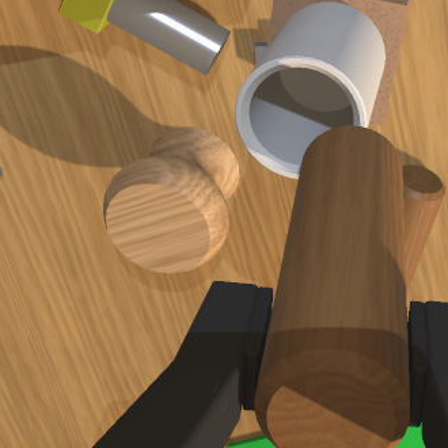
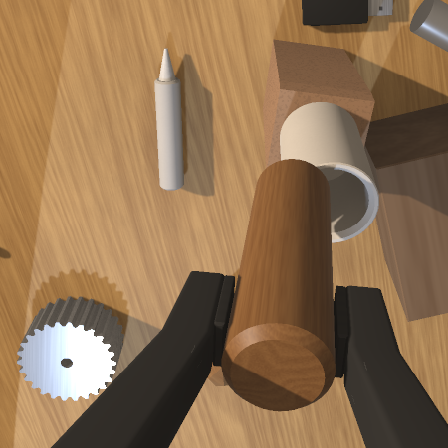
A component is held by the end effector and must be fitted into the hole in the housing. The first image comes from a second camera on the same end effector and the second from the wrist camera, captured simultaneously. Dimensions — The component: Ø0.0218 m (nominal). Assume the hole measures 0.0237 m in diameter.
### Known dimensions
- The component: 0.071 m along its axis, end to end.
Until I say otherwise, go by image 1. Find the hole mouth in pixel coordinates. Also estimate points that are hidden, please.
[299, 120]
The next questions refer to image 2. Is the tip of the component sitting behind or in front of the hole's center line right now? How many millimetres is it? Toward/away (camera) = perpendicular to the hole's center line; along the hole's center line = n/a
10.0 mm in front
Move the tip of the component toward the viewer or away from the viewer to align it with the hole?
away
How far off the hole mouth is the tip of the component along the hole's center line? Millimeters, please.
3.8 mm
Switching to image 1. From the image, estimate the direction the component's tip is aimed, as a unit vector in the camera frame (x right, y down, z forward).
[0.07, -0.37, 0.92]
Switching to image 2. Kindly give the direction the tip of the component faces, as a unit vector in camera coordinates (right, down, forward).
[0.07, -0.37, 0.92]
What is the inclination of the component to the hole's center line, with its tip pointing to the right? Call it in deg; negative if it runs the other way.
5
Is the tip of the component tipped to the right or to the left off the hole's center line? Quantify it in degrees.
5° right
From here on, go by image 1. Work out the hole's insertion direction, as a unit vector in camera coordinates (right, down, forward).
[0.16, -0.33, 0.93]
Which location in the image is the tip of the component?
[352, 166]
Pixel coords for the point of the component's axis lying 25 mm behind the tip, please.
[346, 231]
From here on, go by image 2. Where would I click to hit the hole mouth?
[331, 204]
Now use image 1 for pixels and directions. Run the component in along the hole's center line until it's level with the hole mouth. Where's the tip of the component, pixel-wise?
[354, 158]
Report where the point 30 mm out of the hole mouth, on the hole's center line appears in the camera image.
[269, 184]
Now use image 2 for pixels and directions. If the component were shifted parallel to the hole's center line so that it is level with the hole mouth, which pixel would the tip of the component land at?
[292, 182]
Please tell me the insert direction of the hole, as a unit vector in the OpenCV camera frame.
[-0.02, -0.42, 0.91]
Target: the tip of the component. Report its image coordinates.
[292, 188]
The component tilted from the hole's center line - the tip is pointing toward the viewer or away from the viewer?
away
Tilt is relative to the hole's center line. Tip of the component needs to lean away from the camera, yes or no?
No
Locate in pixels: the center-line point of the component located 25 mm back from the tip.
[288, 236]
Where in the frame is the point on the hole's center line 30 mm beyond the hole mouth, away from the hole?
[343, 268]
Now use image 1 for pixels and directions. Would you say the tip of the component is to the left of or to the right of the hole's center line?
right
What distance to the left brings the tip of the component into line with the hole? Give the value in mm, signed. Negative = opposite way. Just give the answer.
14.2
